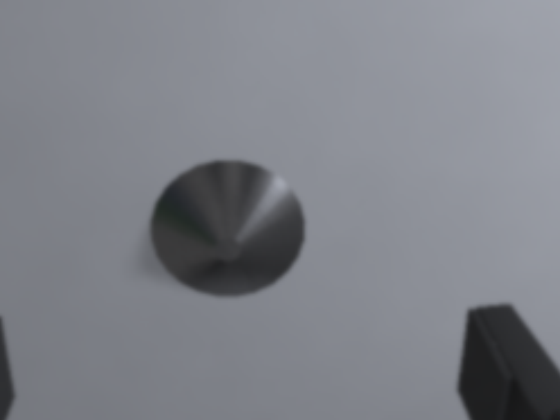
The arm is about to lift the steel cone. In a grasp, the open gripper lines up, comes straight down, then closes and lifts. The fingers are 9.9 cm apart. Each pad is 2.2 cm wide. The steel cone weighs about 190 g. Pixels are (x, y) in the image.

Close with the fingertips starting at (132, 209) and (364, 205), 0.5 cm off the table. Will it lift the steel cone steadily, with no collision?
No
